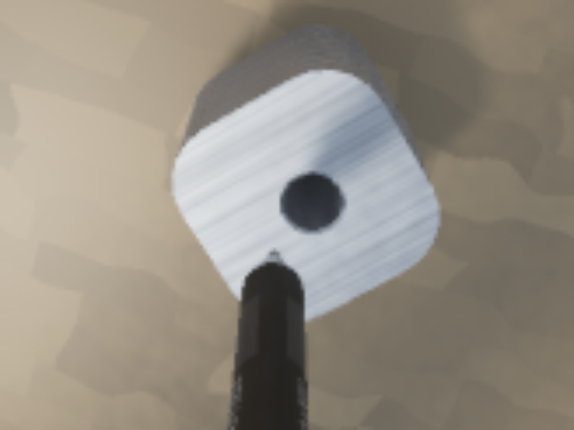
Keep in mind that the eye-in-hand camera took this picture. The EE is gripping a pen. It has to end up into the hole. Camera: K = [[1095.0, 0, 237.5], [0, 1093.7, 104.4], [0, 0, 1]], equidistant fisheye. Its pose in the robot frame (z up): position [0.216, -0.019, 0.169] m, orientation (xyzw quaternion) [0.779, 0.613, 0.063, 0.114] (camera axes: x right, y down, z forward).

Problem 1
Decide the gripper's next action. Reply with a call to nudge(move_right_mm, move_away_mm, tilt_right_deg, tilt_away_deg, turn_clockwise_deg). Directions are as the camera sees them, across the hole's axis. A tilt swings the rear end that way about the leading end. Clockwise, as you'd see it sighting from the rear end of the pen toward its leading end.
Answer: nudge(5.8, -1.9, 0, 2, 0)
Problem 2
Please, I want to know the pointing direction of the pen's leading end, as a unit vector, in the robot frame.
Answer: [0.03, -0.01, -1.00]
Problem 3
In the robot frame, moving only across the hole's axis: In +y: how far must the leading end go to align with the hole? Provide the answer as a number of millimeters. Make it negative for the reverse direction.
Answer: 6
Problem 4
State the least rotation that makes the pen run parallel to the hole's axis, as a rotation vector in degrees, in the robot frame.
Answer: [0, 2, 0]
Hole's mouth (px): [312, 203]
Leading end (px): [274, 251]
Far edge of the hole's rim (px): [313, 231]
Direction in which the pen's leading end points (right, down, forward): [0.04, -0.23, 0.97]
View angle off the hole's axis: 20°
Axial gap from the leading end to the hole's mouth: 14 mm
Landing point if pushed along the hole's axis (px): [274, 216]
